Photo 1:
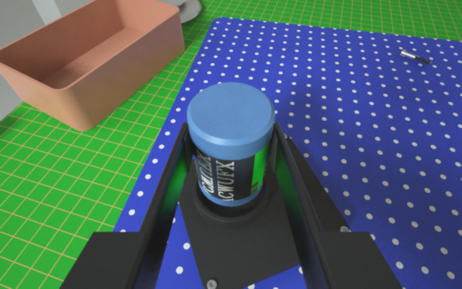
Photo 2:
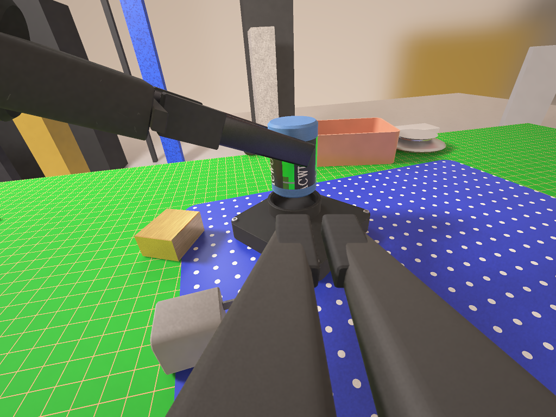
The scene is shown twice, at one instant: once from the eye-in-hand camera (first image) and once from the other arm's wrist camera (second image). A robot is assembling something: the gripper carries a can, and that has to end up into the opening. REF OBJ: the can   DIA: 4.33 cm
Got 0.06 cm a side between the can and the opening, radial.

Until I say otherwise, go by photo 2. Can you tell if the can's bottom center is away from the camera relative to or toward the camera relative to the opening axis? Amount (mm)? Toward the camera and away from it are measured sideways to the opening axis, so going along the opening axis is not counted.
0.2 mm toward
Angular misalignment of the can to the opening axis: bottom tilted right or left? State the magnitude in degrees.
0°
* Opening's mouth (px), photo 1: (230, 184)
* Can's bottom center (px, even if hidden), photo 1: (231, 177)
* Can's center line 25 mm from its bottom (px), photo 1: (231, 156)
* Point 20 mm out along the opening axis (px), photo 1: (230, 169)
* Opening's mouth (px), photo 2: (294, 197)
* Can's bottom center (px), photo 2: (294, 188)
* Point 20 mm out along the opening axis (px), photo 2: (293, 178)
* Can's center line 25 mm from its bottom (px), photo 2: (293, 164)
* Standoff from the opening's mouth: 9.7 mm
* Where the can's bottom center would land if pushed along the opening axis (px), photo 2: (294, 197)
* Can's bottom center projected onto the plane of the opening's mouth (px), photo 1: (230, 185)
